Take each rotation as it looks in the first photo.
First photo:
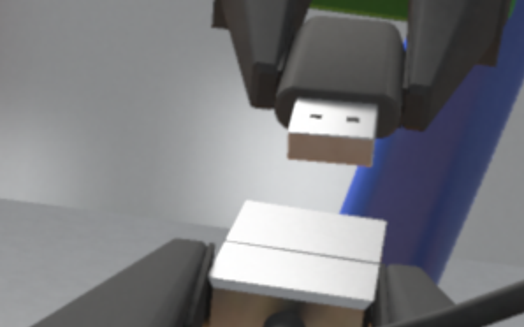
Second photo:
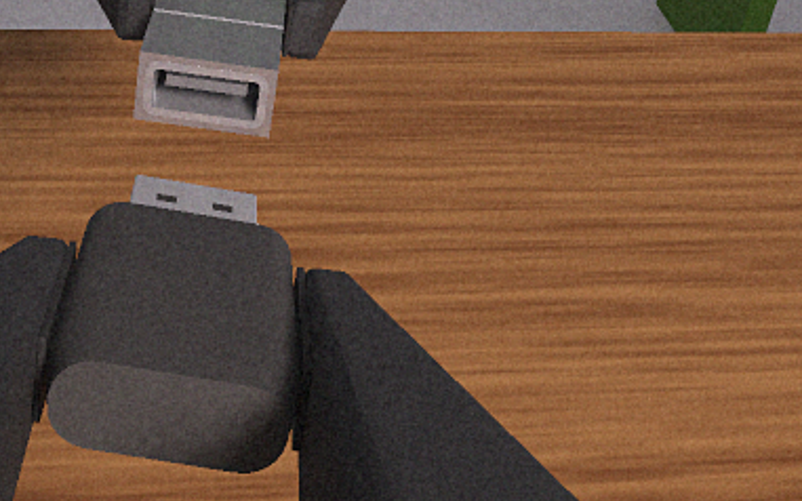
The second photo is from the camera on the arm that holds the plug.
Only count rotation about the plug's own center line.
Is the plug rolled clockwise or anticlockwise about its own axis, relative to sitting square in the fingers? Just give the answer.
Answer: anticlockwise

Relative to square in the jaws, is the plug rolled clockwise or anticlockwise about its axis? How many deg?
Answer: 3 deg anticlockwise

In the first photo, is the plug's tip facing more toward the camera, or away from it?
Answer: toward
